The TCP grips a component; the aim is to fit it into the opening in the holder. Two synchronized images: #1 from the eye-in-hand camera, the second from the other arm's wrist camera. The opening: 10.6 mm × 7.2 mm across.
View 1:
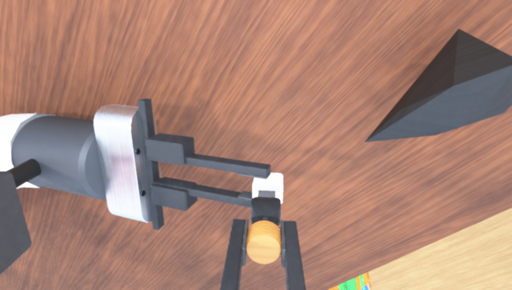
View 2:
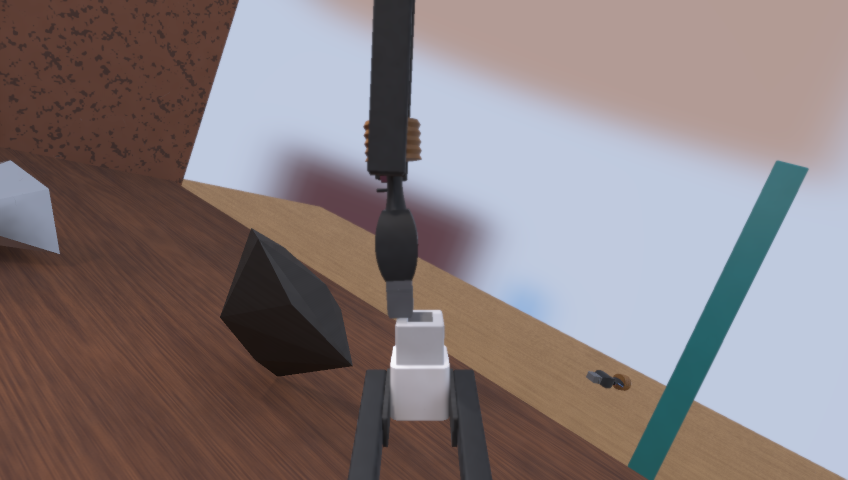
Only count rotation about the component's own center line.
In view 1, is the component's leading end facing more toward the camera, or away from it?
away
